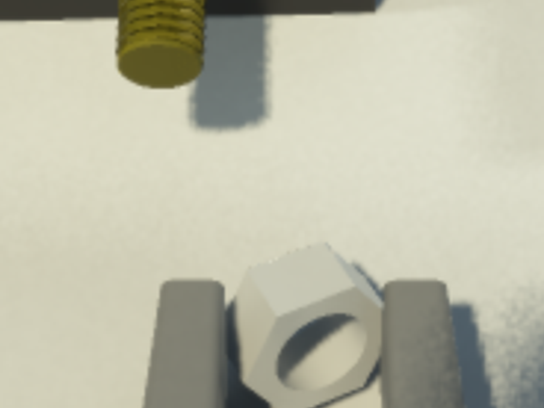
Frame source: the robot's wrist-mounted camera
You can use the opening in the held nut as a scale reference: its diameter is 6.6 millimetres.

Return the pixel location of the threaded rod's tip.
[159, 67]
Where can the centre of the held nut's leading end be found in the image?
[288, 303]
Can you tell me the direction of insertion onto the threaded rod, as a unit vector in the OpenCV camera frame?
[0.00, -0.84, 0.55]
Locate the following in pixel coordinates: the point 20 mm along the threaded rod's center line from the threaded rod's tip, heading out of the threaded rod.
[146, 344]
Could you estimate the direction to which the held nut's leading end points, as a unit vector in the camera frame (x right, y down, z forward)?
[-0.43, -0.54, 0.72]
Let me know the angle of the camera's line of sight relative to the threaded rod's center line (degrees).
57°
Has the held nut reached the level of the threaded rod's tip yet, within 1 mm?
no
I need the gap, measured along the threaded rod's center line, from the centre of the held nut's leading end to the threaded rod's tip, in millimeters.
12.1 mm
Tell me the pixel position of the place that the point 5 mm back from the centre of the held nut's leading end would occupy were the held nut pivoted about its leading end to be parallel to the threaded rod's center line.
[288, 372]
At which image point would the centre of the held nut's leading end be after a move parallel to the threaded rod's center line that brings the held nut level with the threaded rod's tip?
[289, 147]
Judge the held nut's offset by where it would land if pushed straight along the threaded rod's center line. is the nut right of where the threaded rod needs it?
yes
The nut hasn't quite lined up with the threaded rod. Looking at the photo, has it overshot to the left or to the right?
It has overshot to the right.
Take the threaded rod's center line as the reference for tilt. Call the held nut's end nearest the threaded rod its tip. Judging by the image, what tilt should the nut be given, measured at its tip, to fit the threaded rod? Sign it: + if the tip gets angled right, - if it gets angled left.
24°
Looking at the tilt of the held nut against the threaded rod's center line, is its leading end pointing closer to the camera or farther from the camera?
farther
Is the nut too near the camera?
No
